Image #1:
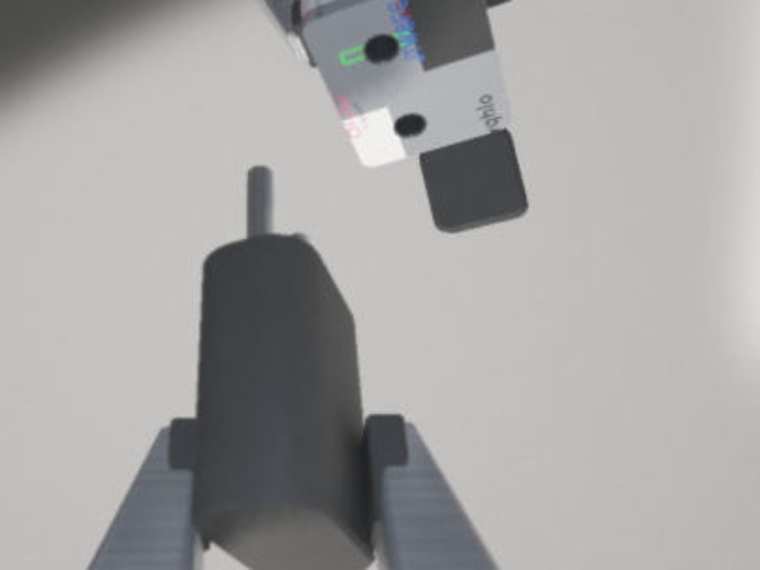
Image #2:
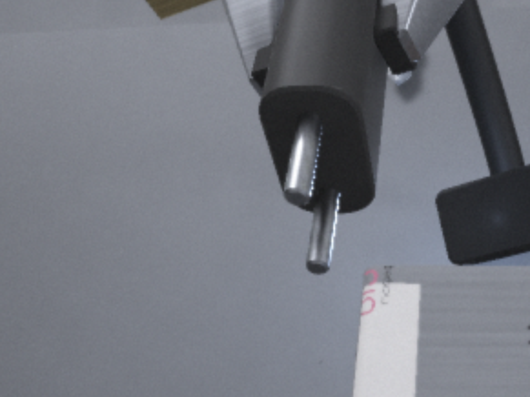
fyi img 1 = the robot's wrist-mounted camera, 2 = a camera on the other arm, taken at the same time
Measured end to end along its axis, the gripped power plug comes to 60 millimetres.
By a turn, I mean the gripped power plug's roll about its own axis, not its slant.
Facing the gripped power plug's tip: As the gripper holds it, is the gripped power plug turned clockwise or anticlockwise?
clockwise

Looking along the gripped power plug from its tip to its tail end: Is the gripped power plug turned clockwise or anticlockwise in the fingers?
clockwise

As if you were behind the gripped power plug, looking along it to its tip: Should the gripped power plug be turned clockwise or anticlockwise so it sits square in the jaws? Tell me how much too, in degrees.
19 deg clockwise
